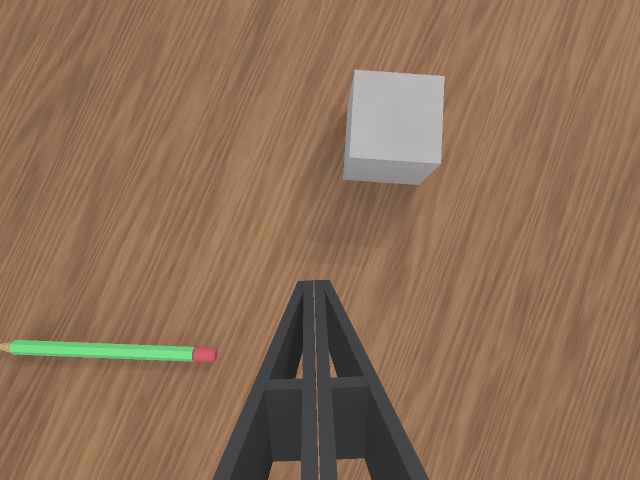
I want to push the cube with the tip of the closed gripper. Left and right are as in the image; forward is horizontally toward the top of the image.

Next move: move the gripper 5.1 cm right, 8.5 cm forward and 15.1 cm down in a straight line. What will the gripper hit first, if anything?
The cube
